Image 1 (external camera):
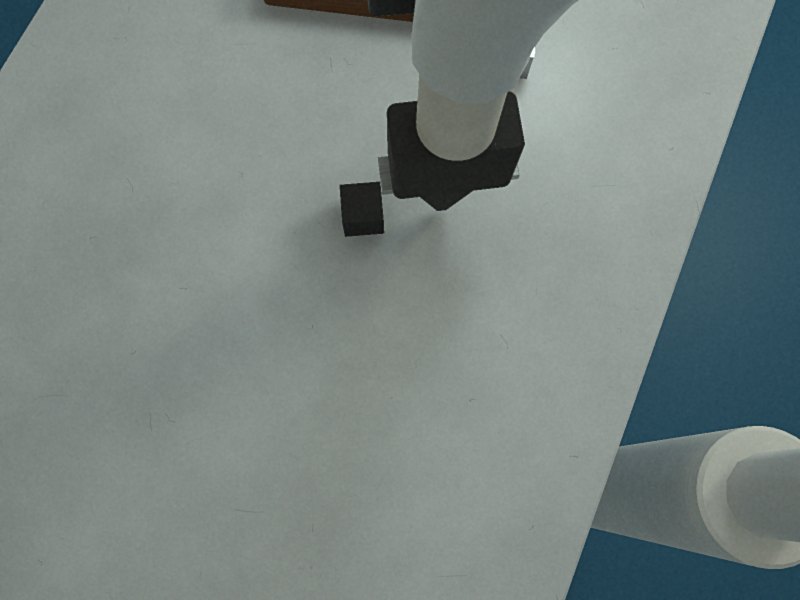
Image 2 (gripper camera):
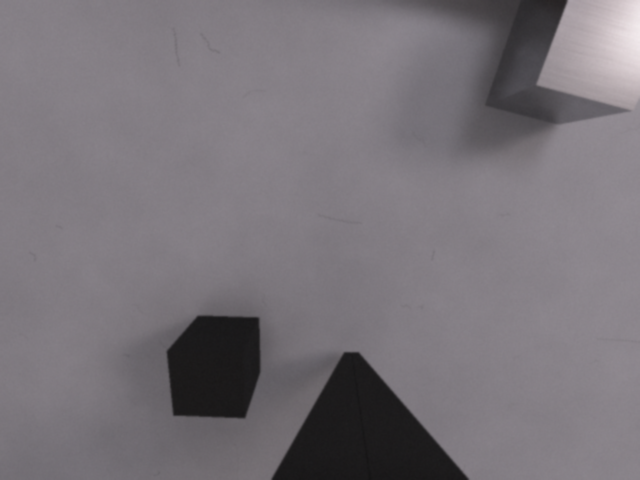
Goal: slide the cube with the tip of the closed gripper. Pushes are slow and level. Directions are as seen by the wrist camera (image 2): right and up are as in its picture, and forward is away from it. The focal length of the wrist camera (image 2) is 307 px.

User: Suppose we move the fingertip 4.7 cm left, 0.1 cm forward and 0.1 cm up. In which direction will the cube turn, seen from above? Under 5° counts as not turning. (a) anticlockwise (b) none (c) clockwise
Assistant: b
